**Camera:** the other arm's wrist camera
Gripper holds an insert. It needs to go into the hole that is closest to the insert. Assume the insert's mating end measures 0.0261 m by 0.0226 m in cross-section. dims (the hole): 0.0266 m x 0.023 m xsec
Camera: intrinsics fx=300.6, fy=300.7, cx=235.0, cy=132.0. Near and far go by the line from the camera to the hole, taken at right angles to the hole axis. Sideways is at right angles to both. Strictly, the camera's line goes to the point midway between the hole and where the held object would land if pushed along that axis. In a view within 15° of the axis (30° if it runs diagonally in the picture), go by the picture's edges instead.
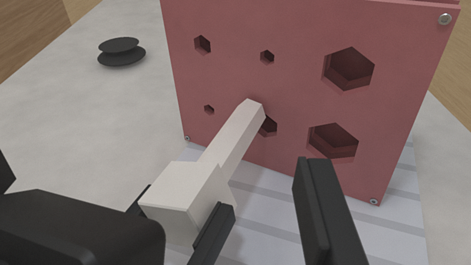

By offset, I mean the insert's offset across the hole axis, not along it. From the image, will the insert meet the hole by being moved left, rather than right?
No

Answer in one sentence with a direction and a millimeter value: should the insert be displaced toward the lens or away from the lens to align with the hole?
It should be displaced 8 mm away from the lens.

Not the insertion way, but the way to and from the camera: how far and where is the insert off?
8 mm too close to the camera

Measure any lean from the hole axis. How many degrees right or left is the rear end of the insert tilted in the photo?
5° right.

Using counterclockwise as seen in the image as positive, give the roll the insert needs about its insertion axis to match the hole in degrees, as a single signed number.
-17

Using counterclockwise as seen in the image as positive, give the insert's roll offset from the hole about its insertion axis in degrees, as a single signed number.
17

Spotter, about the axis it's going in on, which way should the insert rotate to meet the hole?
Clockwise
